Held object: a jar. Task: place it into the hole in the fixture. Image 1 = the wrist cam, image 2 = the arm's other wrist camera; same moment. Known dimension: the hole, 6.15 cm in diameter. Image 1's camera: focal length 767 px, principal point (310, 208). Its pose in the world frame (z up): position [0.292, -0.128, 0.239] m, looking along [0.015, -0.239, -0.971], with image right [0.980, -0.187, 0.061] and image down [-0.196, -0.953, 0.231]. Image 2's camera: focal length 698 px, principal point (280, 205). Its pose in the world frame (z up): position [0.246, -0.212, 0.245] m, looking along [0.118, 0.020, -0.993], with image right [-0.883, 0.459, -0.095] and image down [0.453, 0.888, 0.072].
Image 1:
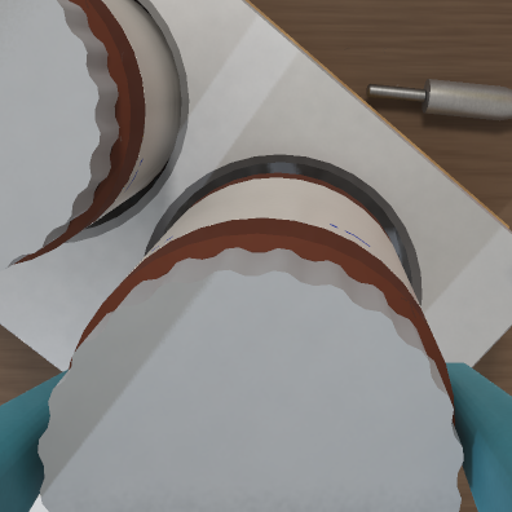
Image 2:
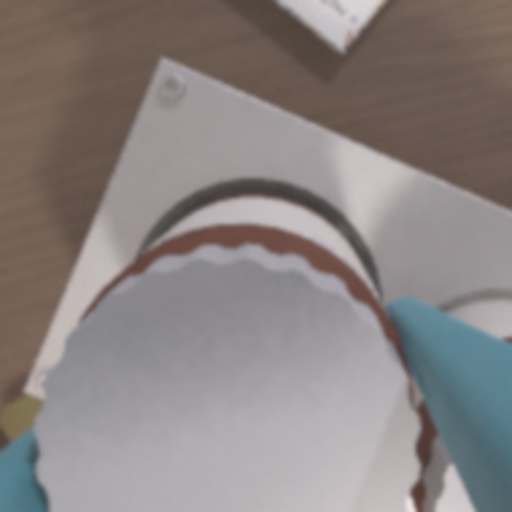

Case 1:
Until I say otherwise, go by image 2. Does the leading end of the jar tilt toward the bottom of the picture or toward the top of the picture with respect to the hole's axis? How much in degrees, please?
0 degrees
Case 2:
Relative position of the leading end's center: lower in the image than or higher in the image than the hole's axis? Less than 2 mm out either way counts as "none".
none
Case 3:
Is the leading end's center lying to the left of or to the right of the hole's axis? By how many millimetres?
right, 0.4 mm
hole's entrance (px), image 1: (280, 295)
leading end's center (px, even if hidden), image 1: (278, 294)
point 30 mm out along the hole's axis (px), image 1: (274, 340)
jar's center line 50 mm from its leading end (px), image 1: (265, 380)
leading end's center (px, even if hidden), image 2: (255, 306)
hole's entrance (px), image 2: (254, 305)
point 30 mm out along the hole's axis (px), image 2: (246, 340)
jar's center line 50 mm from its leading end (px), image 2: (241, 373)
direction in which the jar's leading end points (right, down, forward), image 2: [0.02, -0.11, 0.99]
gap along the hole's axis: 0.2 mm
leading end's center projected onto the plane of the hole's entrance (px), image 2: (255, 306)
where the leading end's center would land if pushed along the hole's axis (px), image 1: (279, 294)
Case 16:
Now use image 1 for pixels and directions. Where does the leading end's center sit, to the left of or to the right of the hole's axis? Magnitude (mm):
left, 0.4 mm
